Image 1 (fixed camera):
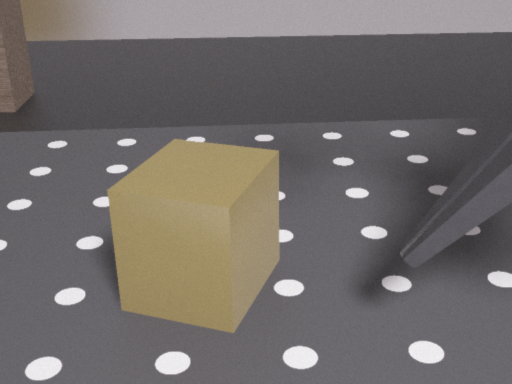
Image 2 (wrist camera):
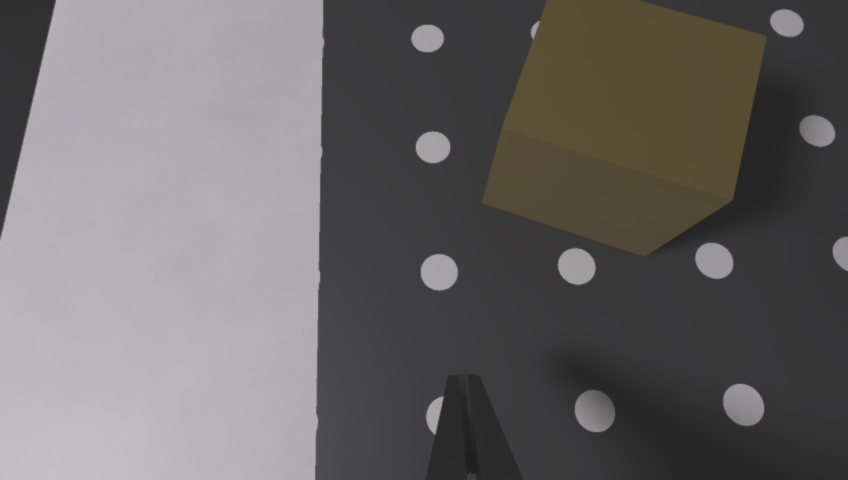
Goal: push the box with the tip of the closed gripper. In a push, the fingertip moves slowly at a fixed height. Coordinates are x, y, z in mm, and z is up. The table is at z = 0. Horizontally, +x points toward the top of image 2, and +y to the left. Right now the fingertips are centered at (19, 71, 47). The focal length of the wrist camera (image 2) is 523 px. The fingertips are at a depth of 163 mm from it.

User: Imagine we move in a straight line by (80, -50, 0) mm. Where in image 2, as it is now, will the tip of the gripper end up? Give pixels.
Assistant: (600, 147)

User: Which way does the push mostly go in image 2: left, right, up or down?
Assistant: up

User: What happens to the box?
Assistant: It slides along with almost no turn.

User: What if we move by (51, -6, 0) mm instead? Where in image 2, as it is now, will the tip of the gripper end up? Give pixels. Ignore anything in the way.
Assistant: (476, 225)

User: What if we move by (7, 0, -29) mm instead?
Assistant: (458, 365)

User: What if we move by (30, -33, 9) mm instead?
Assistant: (569, 281)

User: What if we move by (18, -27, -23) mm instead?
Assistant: (533, 331)

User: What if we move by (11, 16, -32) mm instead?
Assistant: (415, 353)

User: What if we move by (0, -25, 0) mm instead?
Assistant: (544, 382)
